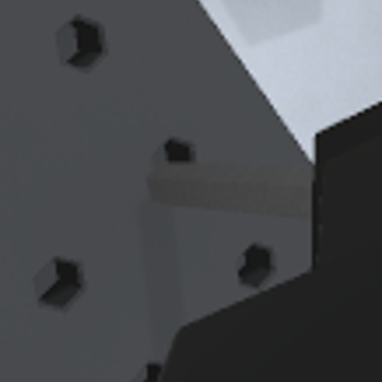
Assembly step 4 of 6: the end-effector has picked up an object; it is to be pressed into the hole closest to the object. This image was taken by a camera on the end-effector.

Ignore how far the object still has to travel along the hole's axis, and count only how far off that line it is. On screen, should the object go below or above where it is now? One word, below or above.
above
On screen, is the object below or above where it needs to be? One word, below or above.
below
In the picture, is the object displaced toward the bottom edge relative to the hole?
Yes
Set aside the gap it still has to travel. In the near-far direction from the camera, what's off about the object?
It's too near the camera.
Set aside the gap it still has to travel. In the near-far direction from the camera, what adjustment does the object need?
Move it farther from the camera.
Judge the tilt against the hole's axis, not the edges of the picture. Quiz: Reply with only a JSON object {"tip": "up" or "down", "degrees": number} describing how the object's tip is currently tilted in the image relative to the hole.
{"tip": "down", "degrees": 5}
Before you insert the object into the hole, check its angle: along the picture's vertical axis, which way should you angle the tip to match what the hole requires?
Up
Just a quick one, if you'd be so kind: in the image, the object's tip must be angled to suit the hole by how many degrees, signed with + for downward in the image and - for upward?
-5°
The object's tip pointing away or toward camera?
away
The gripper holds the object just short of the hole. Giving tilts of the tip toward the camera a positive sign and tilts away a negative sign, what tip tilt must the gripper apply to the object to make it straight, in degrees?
+5°
